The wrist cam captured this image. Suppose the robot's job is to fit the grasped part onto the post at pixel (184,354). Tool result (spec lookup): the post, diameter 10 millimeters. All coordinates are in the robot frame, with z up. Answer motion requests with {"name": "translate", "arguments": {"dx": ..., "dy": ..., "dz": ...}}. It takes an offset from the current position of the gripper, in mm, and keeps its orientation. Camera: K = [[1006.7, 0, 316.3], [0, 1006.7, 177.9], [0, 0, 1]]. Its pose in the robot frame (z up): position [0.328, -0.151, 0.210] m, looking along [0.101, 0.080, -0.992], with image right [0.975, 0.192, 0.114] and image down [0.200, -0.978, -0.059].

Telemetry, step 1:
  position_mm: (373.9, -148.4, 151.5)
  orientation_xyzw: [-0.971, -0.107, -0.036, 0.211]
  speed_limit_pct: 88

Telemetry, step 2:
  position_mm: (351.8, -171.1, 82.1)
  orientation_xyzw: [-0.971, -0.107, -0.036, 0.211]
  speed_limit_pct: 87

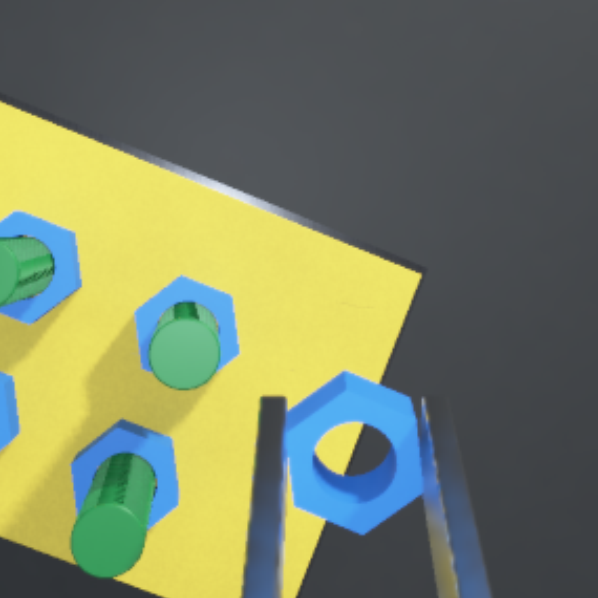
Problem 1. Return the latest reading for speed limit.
87%
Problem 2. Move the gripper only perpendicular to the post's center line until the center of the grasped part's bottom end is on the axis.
{"name": "translate", "arguments": {"dx": -23.5, "dy": 6.1, "dz": 0.0}}
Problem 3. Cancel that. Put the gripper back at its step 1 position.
{"name": "translate", "arguments": {"dx": 22.1, "dy": 22.7, "dz": 69.4}}
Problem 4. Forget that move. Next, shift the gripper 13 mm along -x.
{"name": "translate", "arguments": {"dx": -13.0, "dy": 0.0, "dz": 0.0}}
